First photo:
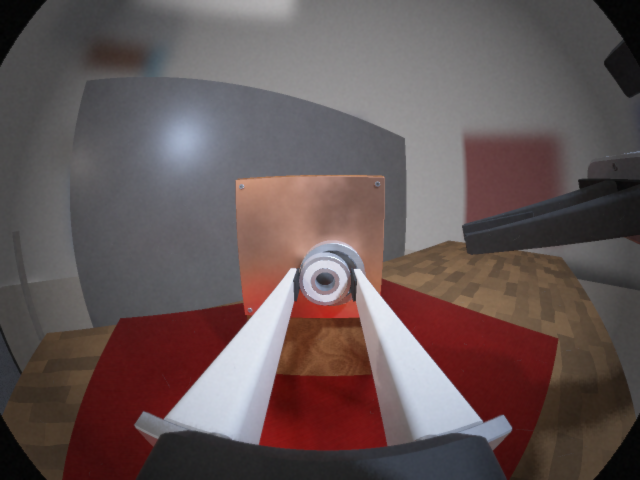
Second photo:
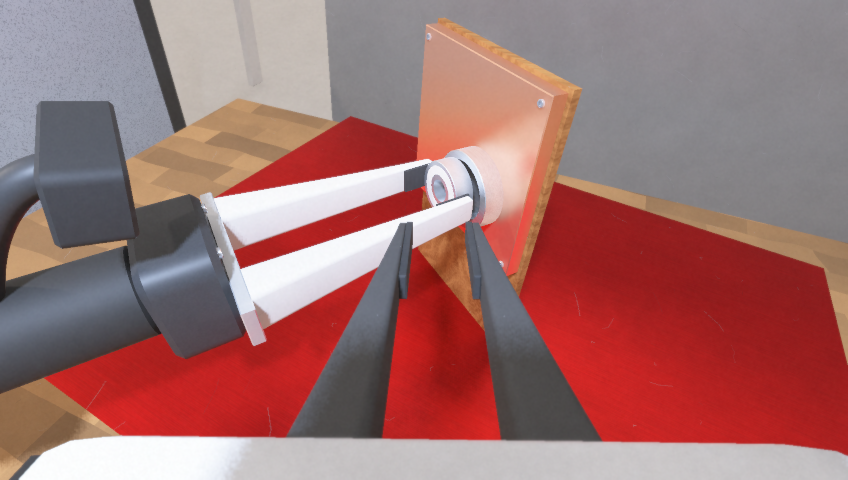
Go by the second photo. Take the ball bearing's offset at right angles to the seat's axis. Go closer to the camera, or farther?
Closer.
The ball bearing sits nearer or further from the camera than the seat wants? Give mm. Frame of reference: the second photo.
Further, 4.0 mm.
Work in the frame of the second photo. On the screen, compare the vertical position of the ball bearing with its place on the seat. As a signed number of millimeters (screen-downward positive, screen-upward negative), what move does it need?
+3.2 mm
